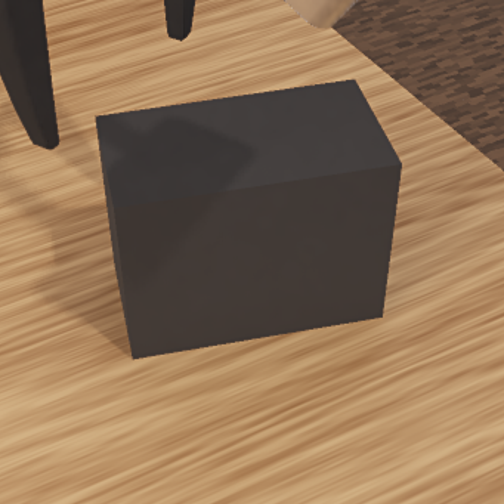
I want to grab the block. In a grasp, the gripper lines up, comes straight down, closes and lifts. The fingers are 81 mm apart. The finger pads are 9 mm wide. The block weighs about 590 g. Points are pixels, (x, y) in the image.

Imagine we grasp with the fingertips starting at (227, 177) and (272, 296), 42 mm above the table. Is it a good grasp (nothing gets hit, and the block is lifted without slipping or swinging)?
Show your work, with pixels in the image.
Way in: clear.
The fingers overlap it by 47 mm from their tips.
Width at the pads: 62 mm
Once gripped, the pads press on it head-on.
Weight: about 590 g
Center of mass: (243, 220), 3 mm horizontally from the middle of where it's gripped
The pads can hold that.
Answer: Yes.
